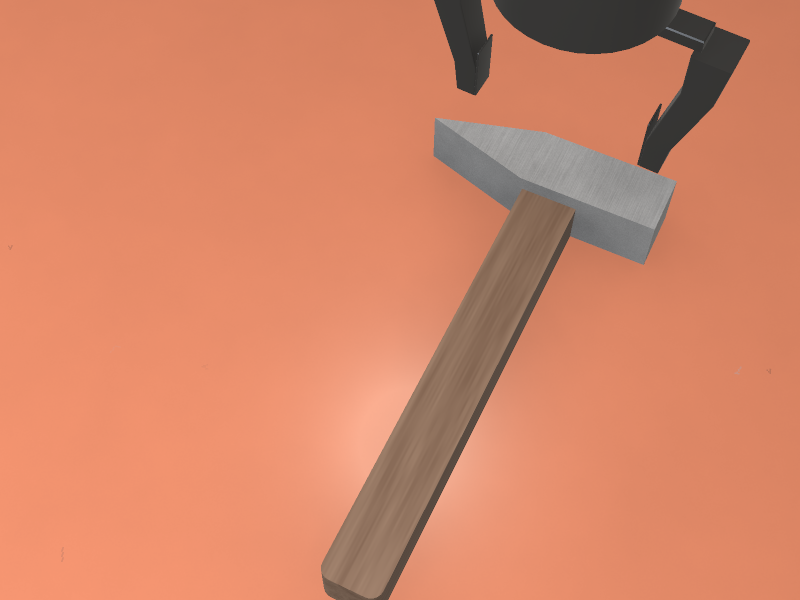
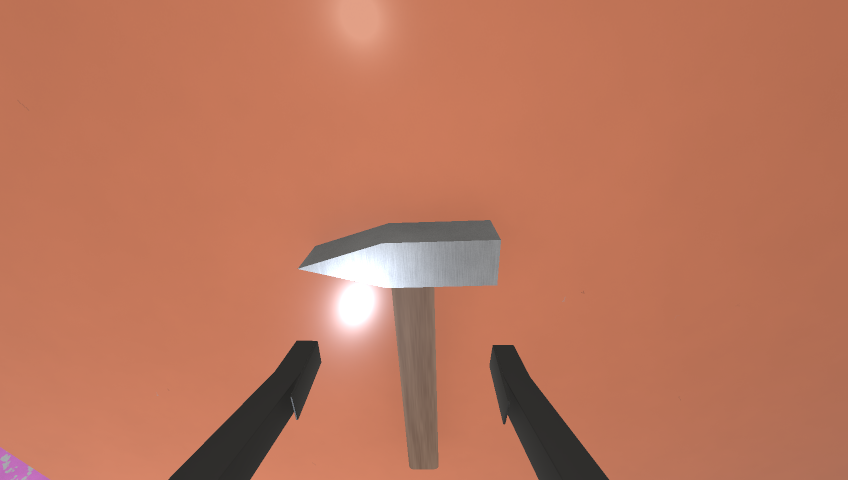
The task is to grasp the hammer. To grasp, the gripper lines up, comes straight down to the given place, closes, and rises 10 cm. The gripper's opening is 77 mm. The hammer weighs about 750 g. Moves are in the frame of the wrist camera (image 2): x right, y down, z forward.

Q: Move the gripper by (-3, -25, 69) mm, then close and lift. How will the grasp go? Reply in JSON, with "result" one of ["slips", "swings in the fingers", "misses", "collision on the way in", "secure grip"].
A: {"result": "secure grip"}

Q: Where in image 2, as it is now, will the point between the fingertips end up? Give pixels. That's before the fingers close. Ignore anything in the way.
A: (406, 278)
